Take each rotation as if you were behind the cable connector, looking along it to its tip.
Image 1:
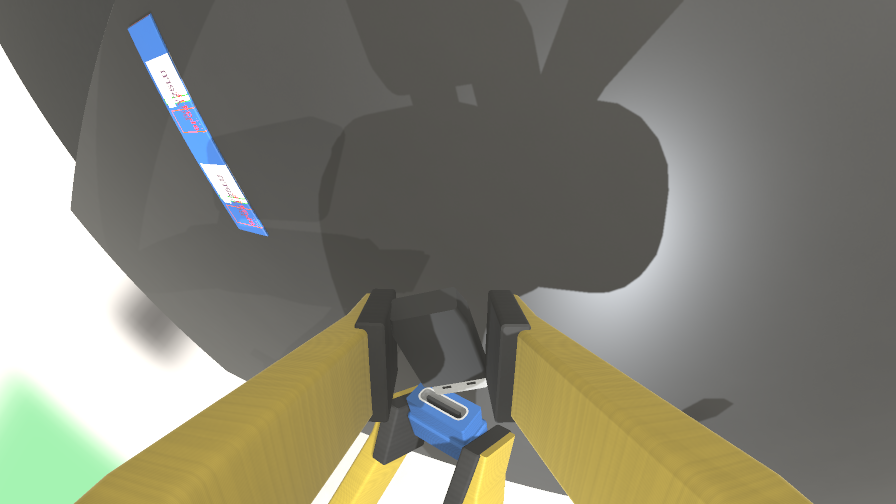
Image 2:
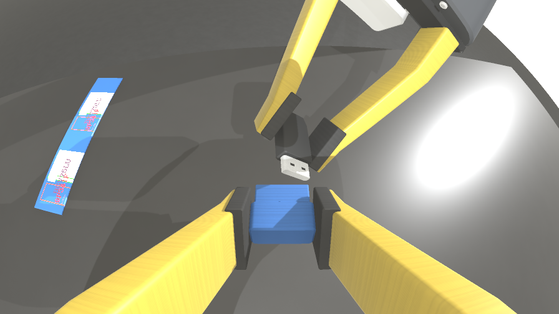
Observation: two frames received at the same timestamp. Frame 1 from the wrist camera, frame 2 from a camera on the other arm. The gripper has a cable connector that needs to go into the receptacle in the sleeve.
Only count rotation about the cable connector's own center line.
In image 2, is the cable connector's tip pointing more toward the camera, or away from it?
Toward
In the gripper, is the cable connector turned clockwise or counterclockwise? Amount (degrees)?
2° counterclockwise
